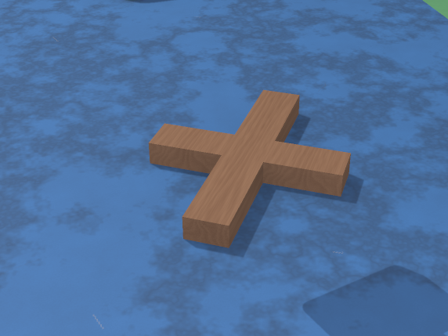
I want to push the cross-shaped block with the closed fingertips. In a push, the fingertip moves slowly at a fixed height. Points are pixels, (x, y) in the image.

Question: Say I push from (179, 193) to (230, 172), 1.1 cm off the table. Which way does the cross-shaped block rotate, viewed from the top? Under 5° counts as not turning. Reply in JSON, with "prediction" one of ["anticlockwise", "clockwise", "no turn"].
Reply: {"prediction": "anticlockwise"}
